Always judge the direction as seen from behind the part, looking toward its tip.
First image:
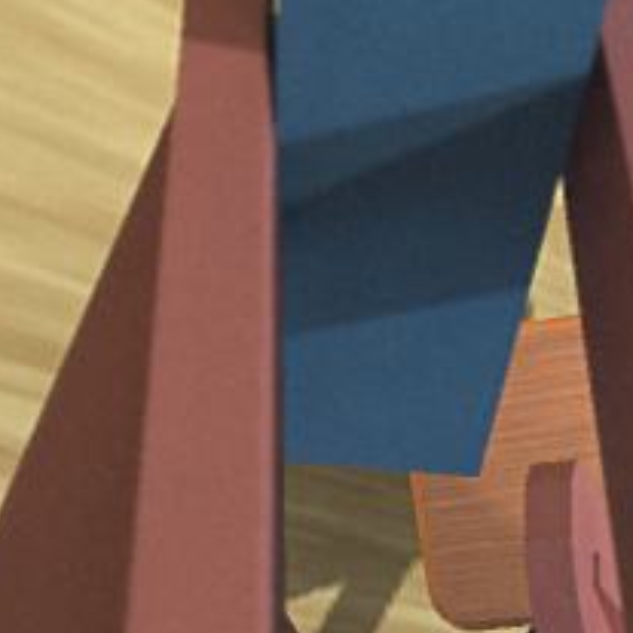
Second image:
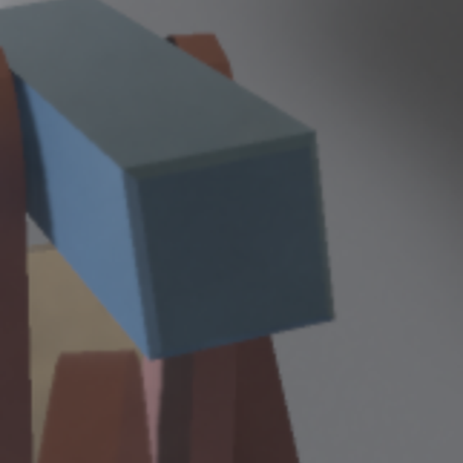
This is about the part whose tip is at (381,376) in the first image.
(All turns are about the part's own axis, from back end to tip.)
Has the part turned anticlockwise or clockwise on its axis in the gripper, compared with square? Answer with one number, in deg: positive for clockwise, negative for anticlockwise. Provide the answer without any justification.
5.8
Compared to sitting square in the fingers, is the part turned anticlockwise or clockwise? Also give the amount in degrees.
Clockwise, 5.8°
